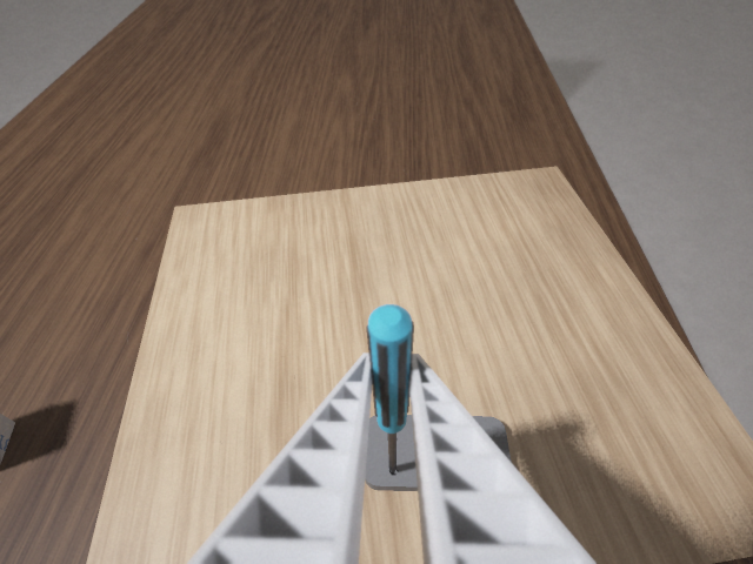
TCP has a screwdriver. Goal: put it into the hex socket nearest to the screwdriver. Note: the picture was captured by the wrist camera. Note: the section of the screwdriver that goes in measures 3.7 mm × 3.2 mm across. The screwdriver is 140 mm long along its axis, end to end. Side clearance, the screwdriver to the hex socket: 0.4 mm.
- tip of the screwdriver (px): [392, 469]
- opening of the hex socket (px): [393, 470]
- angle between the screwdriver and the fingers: 51 degrees
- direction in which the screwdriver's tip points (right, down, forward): [0.03, 0.62, 0.79]
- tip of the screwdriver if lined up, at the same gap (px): [393, 469]
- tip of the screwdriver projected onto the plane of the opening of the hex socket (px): [392, 470]
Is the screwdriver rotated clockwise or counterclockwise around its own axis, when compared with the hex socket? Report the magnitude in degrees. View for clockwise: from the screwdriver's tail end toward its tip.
Can't tell exactly from this view: probably between 17 degrees clockwise and 22 degrees counterclockwise. I'd look again from closer, or from another side.
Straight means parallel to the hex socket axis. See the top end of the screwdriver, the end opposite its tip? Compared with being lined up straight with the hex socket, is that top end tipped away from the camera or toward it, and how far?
Toward the camera, 2 degrees.
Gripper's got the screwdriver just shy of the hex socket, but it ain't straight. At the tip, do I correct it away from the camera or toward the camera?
Toward
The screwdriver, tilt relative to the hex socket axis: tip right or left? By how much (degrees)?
right, 1 degree
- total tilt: 2 degrees
